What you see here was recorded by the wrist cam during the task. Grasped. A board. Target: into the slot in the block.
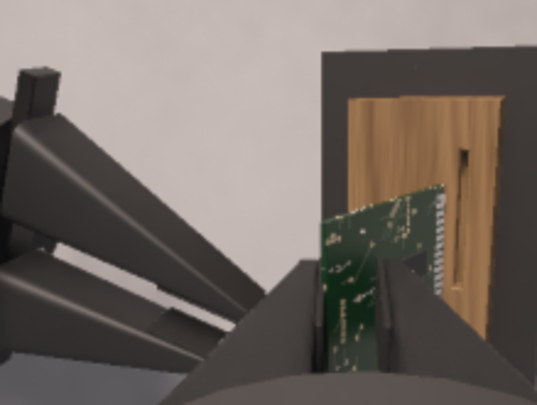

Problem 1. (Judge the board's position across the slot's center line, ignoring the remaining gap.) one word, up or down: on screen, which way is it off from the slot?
down
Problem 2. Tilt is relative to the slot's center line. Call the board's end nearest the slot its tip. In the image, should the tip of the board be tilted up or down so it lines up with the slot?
down
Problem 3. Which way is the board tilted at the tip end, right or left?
Right
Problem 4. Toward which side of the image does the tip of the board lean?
Right
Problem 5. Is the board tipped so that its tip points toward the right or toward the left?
Its tip points toward the right.
